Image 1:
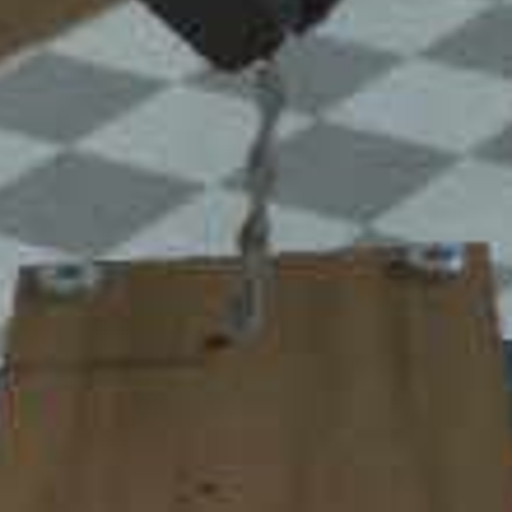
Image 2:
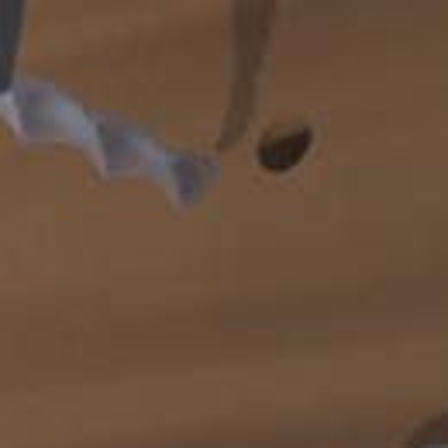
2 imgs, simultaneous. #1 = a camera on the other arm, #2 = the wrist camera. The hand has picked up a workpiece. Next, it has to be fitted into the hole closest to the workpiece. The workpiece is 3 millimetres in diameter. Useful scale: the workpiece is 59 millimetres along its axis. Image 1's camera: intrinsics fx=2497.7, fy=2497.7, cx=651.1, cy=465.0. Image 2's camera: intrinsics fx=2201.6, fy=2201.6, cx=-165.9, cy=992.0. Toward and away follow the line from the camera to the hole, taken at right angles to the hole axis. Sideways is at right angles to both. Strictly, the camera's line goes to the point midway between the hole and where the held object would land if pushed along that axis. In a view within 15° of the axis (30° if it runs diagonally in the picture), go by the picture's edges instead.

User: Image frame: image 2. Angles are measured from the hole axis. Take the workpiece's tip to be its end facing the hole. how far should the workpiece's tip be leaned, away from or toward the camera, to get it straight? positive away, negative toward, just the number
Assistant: -9°

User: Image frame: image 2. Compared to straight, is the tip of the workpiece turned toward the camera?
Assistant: No

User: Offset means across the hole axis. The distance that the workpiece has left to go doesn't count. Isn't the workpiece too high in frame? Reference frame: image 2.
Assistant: No

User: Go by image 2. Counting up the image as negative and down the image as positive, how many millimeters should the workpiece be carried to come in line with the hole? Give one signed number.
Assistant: -4.5 mm

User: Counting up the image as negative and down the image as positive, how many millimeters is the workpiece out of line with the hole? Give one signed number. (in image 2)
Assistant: +4.5 mm

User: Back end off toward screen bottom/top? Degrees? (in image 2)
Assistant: Toward screen bottom, 6°

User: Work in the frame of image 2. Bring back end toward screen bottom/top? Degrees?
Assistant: Toward screen top, 6°

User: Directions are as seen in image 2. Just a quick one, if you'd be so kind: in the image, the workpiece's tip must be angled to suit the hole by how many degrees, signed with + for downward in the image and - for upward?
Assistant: +6°
